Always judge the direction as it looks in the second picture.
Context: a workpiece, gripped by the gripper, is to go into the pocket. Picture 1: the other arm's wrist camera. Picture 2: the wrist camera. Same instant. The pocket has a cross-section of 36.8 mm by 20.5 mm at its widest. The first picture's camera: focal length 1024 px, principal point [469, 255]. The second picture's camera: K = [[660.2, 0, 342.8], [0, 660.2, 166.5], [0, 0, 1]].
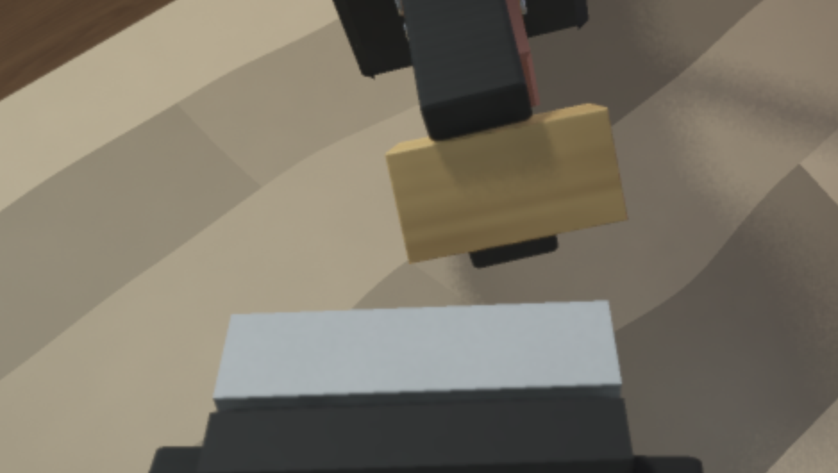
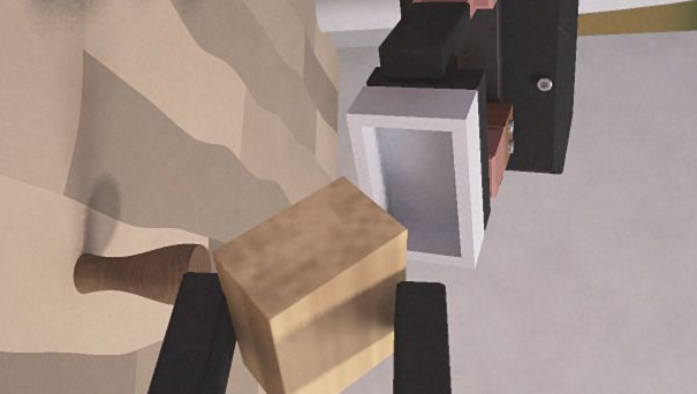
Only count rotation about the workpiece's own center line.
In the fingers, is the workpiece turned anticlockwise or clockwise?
Anticlockwise
